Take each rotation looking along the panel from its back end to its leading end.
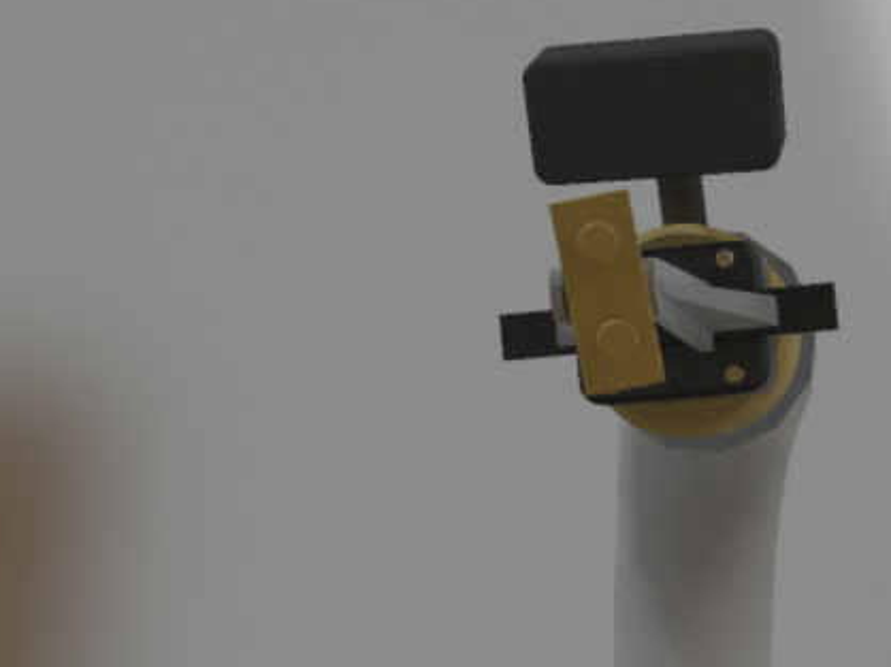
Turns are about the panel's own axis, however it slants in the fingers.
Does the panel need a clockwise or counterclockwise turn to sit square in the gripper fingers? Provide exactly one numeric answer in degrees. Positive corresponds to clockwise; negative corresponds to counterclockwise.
-6
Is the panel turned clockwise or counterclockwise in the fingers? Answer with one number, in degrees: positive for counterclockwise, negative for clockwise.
-6
